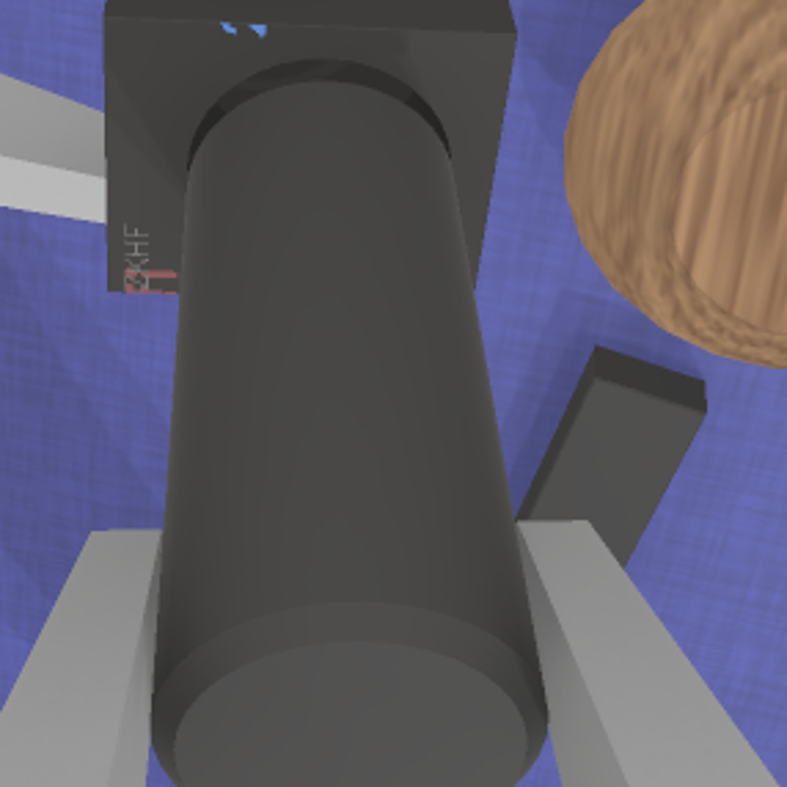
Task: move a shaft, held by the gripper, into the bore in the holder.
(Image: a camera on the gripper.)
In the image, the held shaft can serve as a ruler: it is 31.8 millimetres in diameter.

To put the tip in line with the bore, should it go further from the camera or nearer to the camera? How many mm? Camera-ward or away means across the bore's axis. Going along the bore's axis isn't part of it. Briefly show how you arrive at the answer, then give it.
Tip at (320, 185), bore at (319, 172)
Gap along the axis ≈ 2.7 mm
Pushed straight in, it lands at (319, 172)
Its miss has a component of 0.0 px nearer to the camera
Scale that way ≈ 6.74 px/mm
Offset = 0.0 / 6.74 = 0.0 mm
Answer: 0.0 mm
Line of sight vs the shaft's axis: 36°
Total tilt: 0°
